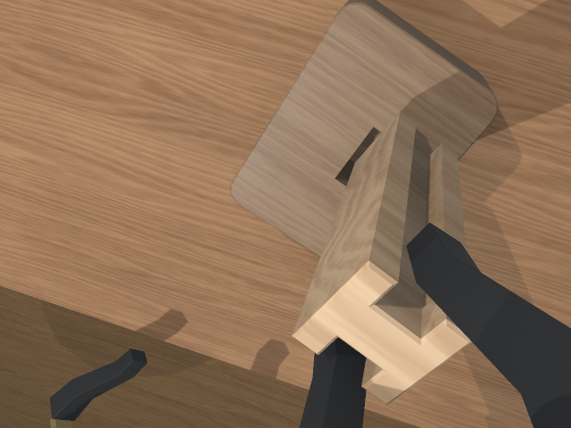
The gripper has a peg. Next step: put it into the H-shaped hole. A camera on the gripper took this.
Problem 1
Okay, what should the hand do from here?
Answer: Tilt the peg's rear end 3.4 degrees right, pivoting on its tip. Roll it 3.3 degrees counterclockwise, as seen from its rear end. Move the peg 10.8 mm left and 10.7 mm to the far side. Then guide it straight in.
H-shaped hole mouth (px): (381, 171)
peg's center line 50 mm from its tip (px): (397, 205)
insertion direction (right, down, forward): [0.19, -0.45, 0.87]
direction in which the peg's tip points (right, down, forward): [0.25, -0.45, 0.86]
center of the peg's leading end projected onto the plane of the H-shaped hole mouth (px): (404, 151)
